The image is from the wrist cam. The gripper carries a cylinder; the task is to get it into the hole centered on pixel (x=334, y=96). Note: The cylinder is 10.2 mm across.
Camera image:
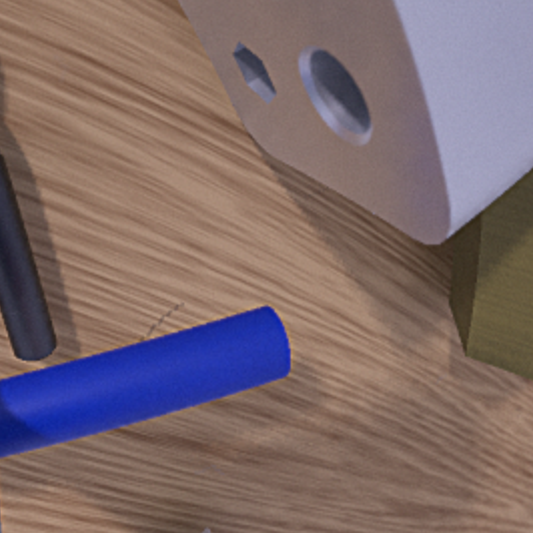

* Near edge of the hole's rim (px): (347, 77)
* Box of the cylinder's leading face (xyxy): [258, 305, 290, 377]

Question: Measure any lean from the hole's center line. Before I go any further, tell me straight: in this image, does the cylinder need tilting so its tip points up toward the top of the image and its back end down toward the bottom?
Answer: Yes

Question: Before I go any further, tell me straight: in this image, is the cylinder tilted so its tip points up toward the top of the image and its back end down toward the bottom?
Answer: No
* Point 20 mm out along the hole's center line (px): (196, 183)
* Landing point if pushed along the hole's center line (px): (374, 273)

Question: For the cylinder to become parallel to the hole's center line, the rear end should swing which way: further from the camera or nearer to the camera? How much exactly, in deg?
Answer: Further, 10°
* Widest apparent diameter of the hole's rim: 97 px
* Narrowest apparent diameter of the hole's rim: 41 px
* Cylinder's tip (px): (274, 341)

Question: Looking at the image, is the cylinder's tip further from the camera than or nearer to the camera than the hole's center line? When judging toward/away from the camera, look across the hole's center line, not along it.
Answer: Further
